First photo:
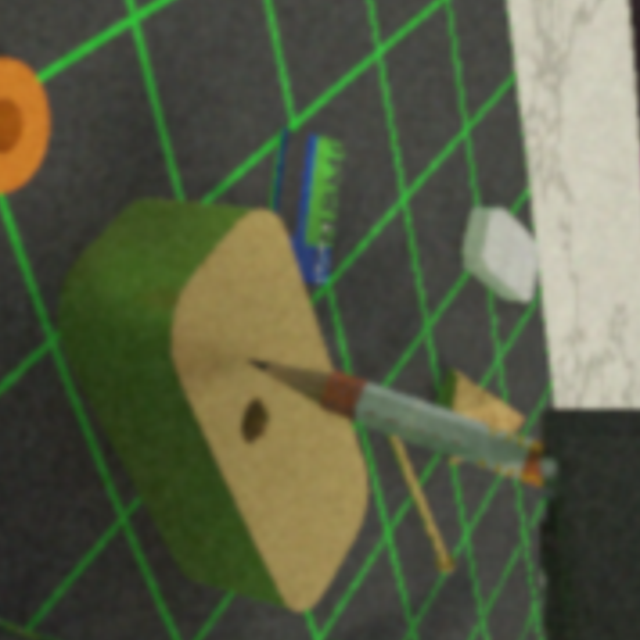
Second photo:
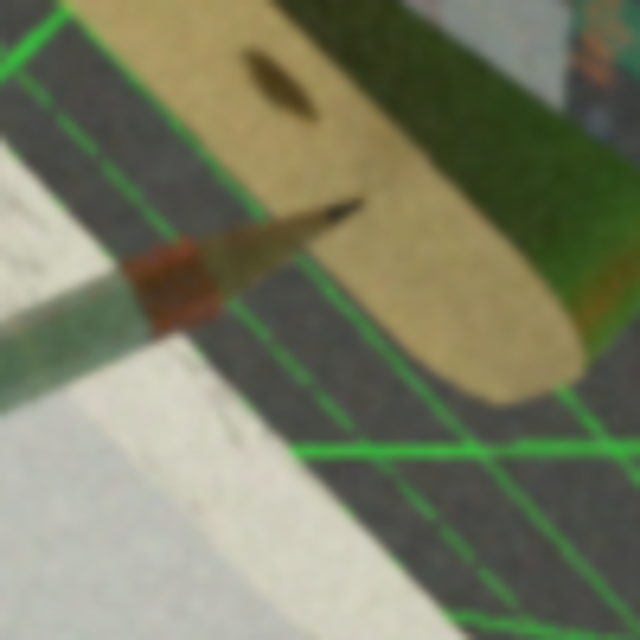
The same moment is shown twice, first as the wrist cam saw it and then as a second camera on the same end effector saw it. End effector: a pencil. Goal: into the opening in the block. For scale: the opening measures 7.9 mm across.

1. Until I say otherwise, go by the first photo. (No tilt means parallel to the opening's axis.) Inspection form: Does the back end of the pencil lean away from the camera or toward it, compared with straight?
The back end leans 18° away from the camera.
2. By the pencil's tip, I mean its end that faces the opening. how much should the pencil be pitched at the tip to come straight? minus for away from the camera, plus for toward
-18°
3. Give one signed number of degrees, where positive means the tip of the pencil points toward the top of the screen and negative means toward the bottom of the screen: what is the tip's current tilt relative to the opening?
9
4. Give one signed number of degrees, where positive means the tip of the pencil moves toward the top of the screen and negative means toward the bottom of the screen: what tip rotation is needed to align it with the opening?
-9
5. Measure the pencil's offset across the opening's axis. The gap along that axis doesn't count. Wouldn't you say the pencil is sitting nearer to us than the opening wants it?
Yes
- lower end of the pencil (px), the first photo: [247, 360]
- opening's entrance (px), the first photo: [255, 421]
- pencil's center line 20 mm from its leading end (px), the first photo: [357, 400]
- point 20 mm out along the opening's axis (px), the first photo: [356, 441]
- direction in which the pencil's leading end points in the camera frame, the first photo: [-0.94, -0.31, 0.10]
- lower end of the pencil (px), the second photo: [364, 201]
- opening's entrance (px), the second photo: [278, 88]
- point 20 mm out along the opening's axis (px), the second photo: [103, 259]
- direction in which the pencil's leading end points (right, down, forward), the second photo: [0.90, -0.40, 0.14]
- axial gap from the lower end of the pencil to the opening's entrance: 0.3 mm
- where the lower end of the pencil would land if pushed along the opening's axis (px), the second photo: [366, 198]
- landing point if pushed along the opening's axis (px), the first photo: [246, 360]
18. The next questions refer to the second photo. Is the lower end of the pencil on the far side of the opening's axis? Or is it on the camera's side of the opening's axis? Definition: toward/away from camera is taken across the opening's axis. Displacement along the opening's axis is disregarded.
far side
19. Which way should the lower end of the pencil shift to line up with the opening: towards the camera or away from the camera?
towards
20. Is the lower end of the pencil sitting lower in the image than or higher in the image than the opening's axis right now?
lower
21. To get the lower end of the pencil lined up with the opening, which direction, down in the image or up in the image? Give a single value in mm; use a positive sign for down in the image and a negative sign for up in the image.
-11.3
